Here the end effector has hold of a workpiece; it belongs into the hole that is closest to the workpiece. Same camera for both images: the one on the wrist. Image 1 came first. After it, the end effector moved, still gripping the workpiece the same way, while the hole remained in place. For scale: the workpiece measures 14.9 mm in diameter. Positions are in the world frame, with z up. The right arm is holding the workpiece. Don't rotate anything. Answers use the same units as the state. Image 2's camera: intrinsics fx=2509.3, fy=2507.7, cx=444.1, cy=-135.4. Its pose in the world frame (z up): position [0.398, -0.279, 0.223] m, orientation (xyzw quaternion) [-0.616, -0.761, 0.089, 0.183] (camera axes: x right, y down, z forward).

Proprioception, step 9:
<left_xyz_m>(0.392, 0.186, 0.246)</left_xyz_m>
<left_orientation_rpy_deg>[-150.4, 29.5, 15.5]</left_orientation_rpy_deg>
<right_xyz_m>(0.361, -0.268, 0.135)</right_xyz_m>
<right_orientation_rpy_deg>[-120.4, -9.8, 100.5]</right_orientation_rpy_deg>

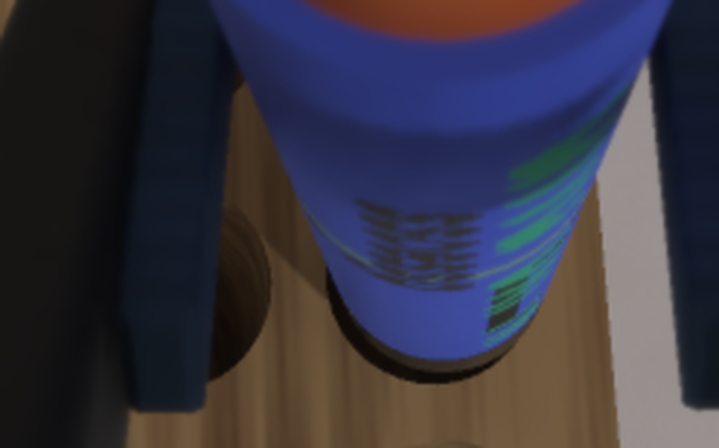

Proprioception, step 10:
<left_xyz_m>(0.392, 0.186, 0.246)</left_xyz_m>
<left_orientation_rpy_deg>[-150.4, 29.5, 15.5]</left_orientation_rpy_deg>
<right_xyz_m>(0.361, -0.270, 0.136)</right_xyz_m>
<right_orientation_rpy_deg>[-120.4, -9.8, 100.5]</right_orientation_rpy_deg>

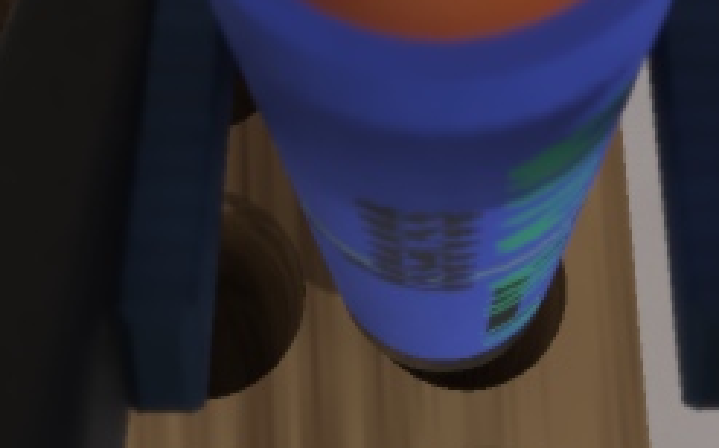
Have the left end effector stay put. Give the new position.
(0.392, 0.186, 0.246)
